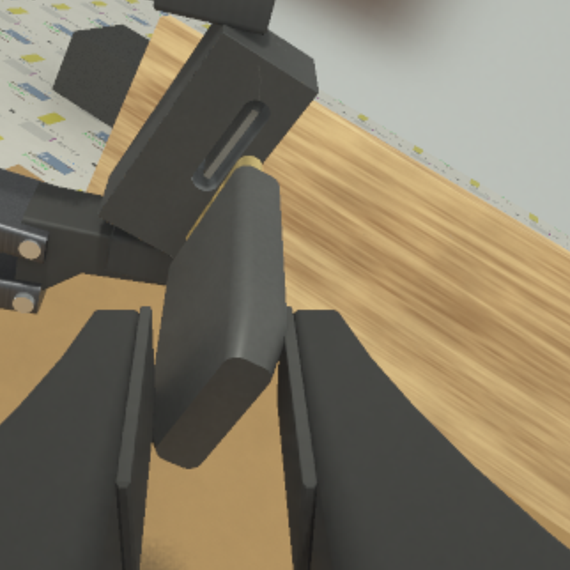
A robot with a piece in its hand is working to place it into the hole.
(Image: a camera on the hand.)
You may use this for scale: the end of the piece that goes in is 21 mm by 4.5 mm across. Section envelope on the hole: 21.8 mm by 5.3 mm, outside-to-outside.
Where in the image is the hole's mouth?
(230, 147)
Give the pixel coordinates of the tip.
(223, 203)
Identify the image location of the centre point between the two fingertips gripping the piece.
(216, 354)
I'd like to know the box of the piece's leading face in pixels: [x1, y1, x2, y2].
[183, 151, 267, 251]
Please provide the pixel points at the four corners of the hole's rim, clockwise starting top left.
(251, 95), (275, 110), (210, 195), (187, 181)
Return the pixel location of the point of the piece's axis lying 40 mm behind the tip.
(214, 365)
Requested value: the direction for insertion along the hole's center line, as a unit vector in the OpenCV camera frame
[0.05, -0.52, 0.85]
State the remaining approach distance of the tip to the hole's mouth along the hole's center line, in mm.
15.7 mm
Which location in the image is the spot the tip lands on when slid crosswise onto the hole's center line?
(227, 190)
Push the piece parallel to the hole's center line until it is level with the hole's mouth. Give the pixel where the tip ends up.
(226, 159)
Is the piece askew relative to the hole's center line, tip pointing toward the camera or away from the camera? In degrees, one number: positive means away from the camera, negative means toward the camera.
1
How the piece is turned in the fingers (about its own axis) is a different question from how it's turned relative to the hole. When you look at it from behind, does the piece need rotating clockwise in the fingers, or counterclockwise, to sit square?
counterclockwise
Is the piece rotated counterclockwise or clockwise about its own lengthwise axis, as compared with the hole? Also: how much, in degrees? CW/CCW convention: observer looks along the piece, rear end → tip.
Counterclockwise, 3°
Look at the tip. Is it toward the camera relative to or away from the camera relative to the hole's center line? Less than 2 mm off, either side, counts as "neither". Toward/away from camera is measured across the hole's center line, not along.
Away
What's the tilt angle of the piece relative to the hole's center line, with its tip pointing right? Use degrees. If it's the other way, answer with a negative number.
0
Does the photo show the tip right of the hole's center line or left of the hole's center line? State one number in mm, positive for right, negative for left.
-0.5
